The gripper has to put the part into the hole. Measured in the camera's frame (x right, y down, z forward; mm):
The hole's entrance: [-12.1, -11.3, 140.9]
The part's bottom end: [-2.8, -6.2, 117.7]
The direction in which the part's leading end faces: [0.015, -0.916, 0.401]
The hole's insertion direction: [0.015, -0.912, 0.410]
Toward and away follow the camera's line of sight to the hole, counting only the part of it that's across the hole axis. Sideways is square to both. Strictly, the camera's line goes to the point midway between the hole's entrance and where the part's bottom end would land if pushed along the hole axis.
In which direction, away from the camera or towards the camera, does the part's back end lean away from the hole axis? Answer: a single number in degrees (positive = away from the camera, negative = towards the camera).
1
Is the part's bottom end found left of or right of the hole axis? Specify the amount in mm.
right, 8 mm
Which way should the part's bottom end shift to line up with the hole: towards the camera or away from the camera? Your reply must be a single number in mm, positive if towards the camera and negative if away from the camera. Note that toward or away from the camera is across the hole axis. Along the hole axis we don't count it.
-20
